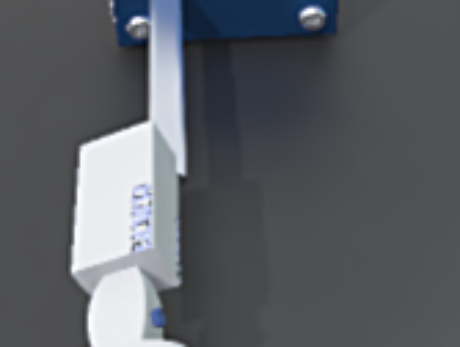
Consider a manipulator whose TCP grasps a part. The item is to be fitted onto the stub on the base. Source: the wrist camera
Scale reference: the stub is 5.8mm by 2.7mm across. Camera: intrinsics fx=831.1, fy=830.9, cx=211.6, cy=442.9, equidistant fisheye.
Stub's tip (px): (167, 180)
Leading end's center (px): (128, 151)
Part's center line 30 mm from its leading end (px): (125, 319)
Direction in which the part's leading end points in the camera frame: [-0.05, -0.90, 0.44]
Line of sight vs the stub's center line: 46 degrees
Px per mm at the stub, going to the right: 6.6
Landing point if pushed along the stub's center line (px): (129, 150)
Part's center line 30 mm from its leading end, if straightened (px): (125, 319)
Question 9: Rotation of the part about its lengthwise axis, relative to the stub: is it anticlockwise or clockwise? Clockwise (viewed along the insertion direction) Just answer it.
Anticlockwise
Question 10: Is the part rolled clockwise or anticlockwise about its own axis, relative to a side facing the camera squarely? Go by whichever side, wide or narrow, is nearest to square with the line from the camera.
Anticlockwise
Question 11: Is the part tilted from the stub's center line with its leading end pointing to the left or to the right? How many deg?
0 degrees
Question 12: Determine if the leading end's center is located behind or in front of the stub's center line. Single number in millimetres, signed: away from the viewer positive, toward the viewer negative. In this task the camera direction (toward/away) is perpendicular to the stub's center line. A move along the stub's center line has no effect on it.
-6.3
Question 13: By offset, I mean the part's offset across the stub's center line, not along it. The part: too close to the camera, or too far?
Too close
